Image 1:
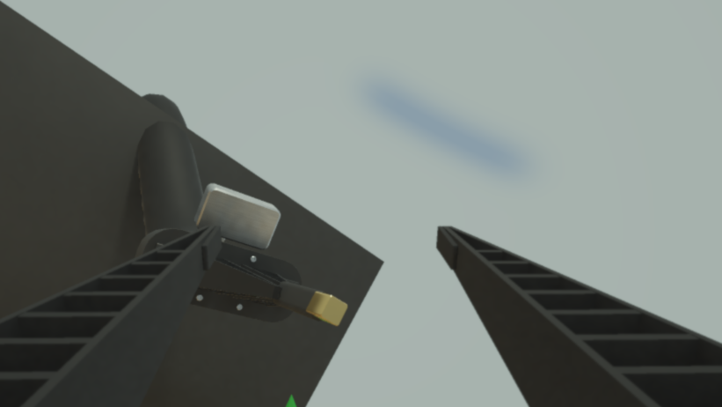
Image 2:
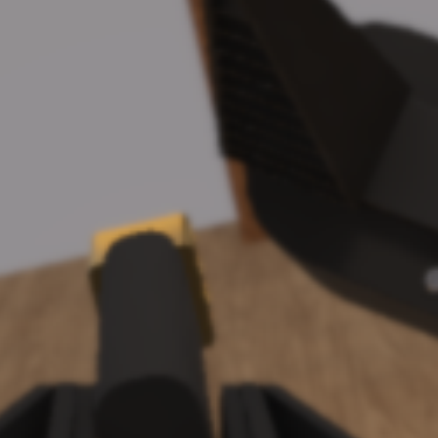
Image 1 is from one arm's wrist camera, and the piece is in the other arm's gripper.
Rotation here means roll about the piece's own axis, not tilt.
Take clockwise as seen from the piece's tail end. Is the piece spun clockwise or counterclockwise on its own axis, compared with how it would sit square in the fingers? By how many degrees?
14° counterclockwise
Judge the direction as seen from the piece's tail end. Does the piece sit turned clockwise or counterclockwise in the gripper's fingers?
counterclockwise
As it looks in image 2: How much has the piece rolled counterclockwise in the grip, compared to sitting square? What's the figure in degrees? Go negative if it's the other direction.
14
